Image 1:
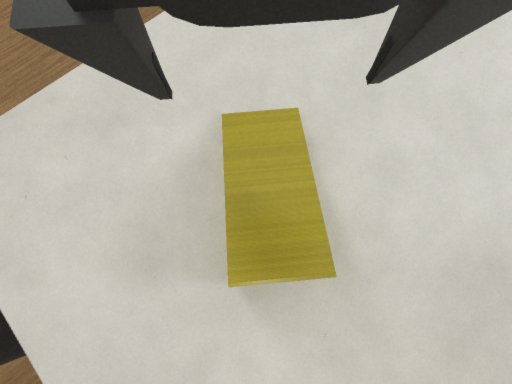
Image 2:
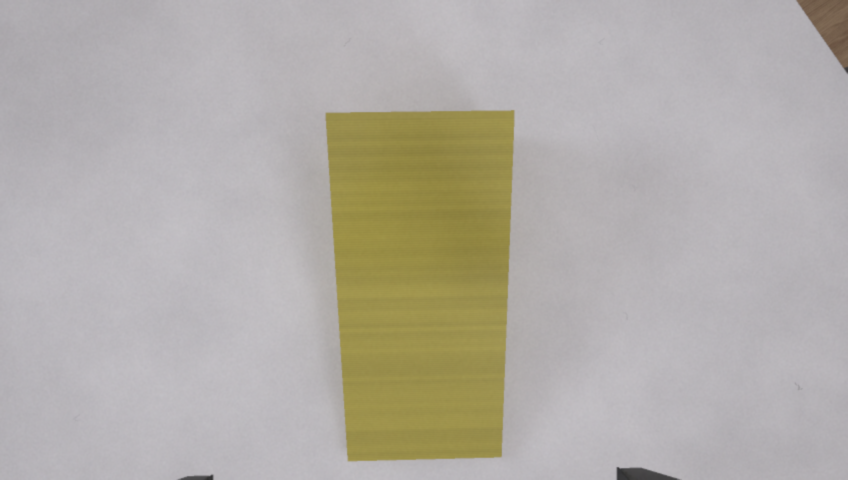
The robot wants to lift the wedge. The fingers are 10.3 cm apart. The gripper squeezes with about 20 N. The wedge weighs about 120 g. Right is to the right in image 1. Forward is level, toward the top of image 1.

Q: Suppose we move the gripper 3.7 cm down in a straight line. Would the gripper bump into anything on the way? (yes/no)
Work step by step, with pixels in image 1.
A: Path of the gripper's tip: [270, 88] to [267, 122]
Height above the table: 5.7 cm to 2.0 cm
Nothing is in the way.
Answer: no
